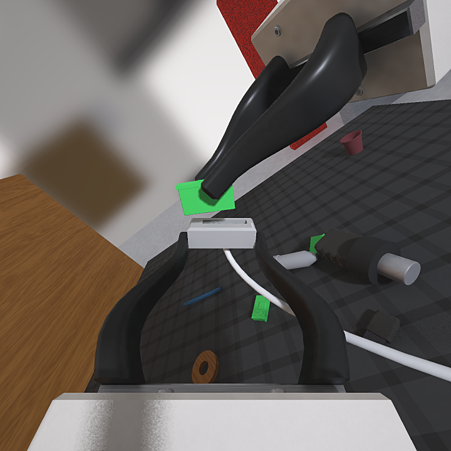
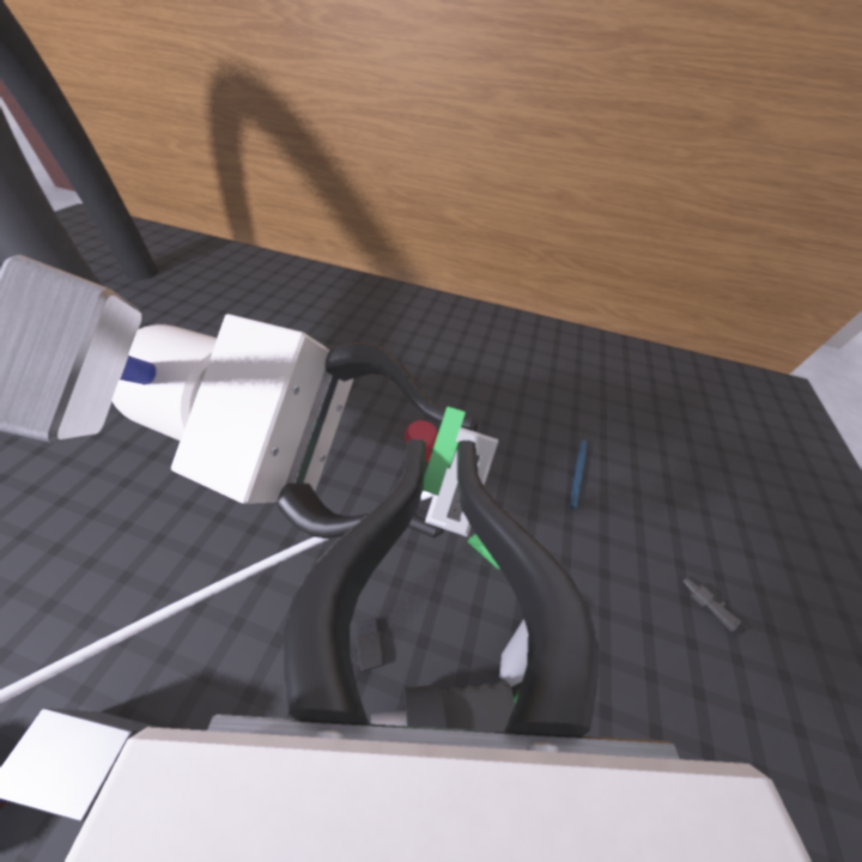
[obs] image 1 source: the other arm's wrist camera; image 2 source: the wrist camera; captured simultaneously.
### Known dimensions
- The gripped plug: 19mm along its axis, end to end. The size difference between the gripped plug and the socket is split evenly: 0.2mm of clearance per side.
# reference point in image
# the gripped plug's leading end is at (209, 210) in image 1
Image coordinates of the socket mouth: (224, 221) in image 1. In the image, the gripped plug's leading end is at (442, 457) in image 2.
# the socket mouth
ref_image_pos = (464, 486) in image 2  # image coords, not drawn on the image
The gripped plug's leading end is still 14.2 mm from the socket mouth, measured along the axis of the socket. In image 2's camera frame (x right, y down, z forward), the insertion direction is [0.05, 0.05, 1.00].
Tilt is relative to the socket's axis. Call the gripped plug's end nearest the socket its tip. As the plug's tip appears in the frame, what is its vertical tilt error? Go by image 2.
Tip tilted down
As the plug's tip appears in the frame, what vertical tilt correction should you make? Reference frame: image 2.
Tip tilted up
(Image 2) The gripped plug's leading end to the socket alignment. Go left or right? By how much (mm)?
Right, 10.3 mm
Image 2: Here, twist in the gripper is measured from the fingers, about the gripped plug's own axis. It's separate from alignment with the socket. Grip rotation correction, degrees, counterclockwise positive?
+17°
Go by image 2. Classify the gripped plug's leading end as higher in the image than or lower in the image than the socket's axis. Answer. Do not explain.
Higher
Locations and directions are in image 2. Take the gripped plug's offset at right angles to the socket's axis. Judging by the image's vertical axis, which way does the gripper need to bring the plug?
Down
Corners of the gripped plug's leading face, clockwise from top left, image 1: (185, 211), (234, 205), (235, 208), (184, 215)
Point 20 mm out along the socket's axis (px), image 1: (224, 195)
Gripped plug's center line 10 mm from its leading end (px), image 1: (207, 195)
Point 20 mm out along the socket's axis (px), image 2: (467, 490)
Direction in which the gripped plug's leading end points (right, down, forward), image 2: [0.03, 0.19, 0.98]
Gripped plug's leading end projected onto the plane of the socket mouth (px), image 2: (442, 457)
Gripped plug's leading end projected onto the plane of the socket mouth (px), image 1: (210, 230)
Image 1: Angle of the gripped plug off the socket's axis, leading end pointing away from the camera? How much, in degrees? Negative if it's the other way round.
2
